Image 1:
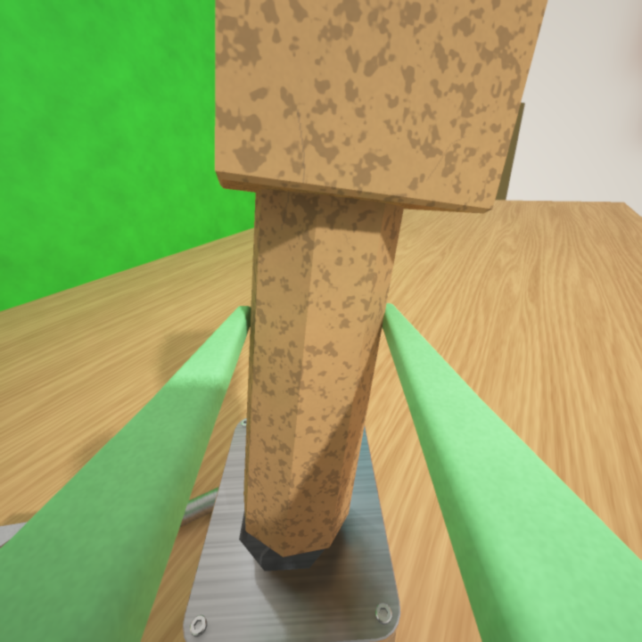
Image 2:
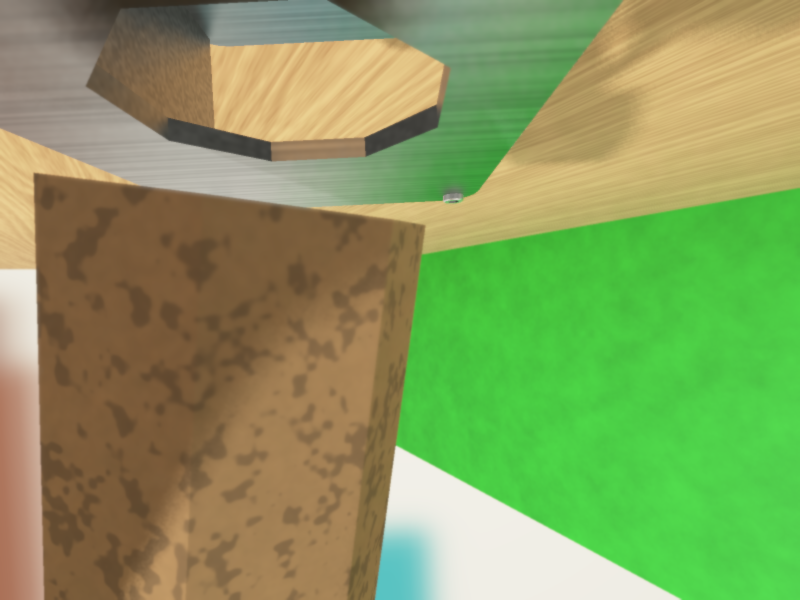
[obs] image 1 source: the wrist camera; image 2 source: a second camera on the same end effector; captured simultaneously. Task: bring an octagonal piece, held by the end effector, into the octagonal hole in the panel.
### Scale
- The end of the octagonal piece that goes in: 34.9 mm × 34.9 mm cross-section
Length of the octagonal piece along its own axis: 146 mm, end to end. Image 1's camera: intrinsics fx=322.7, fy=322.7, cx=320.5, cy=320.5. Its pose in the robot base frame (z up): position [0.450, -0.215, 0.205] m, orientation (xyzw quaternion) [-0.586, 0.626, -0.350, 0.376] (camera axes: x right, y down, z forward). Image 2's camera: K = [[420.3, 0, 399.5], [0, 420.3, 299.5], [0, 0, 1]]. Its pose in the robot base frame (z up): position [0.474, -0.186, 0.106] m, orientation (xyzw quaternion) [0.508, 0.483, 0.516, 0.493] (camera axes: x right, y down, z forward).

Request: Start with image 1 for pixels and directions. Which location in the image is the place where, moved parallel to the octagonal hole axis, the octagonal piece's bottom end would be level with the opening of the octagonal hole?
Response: (298, 521)

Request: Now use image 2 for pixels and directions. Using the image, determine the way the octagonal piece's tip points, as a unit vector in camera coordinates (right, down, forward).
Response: [0.13, -0.98, -0.17]

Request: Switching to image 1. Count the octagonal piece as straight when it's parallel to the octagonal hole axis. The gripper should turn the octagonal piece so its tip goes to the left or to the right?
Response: So the tip goes to the right.

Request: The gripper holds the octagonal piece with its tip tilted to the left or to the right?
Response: The tip is tilted to the left.

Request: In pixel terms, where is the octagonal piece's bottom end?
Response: (295, 503)

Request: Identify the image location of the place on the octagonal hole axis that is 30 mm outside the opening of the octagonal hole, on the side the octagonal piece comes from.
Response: (280, 461)

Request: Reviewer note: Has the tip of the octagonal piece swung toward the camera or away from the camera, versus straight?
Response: The tip has swung 7° toward the camera.

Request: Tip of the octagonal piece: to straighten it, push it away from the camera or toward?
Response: Away

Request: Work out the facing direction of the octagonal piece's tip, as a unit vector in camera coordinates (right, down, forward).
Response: [-0.11, 0.94, 0.32]

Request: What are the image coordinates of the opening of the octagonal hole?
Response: (289, 515)

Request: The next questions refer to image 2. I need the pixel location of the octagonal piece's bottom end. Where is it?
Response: (257, 203)

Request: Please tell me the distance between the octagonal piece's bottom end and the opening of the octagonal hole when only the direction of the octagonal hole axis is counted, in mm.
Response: 11 mm

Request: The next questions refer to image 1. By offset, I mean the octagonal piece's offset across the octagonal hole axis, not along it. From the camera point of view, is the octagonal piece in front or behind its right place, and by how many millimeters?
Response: In front, 3 mm

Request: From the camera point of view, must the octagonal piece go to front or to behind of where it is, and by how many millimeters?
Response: To behind, 3 mm

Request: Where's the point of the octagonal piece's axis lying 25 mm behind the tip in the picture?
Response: (301, 445)

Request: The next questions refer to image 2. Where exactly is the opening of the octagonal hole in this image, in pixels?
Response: (288, 110)

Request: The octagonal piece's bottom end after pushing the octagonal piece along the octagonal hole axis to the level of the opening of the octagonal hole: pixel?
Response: (251, 101)

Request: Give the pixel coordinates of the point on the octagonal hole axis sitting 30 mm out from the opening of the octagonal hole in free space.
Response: (301, 370)
